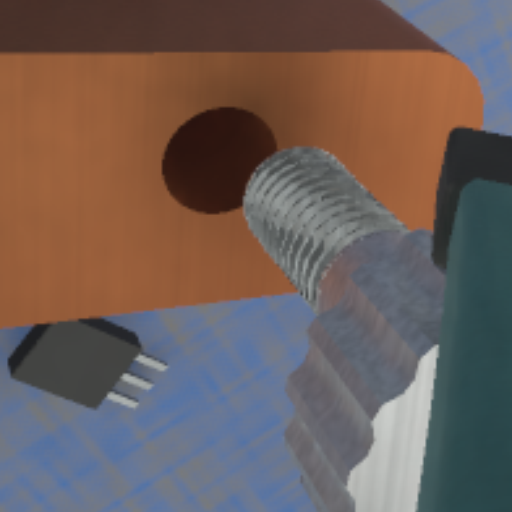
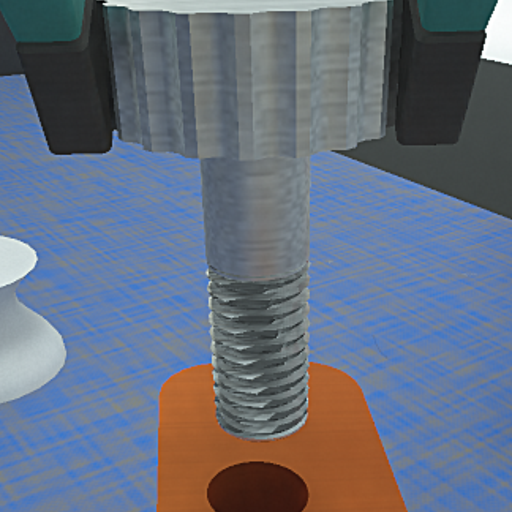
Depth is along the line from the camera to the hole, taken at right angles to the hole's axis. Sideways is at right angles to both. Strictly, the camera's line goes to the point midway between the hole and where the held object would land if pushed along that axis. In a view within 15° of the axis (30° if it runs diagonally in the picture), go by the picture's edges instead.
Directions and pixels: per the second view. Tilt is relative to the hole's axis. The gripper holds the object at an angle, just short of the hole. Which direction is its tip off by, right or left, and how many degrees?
Right, 3 degrees
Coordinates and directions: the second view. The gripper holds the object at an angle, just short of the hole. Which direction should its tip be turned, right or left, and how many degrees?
Left, 3 degrees
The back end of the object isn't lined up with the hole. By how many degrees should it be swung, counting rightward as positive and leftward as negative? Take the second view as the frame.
+3°
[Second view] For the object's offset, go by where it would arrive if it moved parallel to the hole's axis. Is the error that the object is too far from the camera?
Yes
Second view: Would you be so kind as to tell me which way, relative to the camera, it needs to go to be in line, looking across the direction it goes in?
Toward the camera
